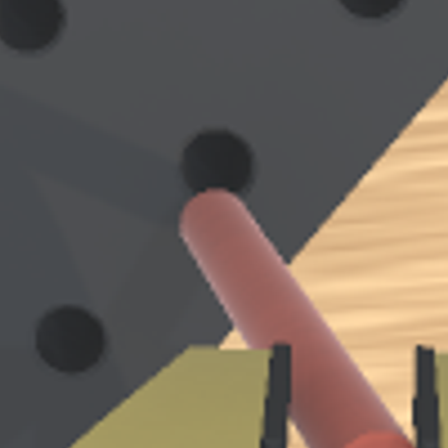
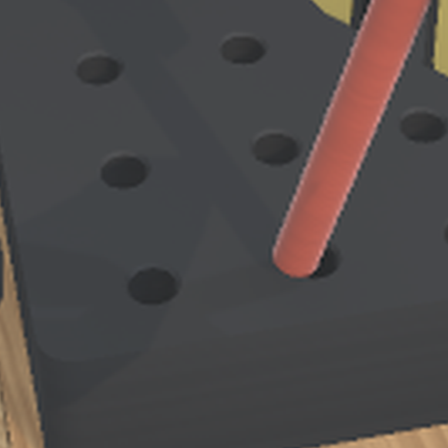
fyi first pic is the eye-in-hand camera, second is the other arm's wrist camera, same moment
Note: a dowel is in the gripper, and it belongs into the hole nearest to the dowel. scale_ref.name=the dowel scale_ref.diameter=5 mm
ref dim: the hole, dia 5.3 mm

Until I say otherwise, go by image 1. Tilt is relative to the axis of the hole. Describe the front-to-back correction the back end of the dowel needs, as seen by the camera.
Leaning away from the camera
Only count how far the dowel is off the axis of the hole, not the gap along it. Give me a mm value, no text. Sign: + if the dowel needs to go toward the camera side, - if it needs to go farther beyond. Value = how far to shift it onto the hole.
3.3
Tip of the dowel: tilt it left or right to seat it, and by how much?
Right by 13°
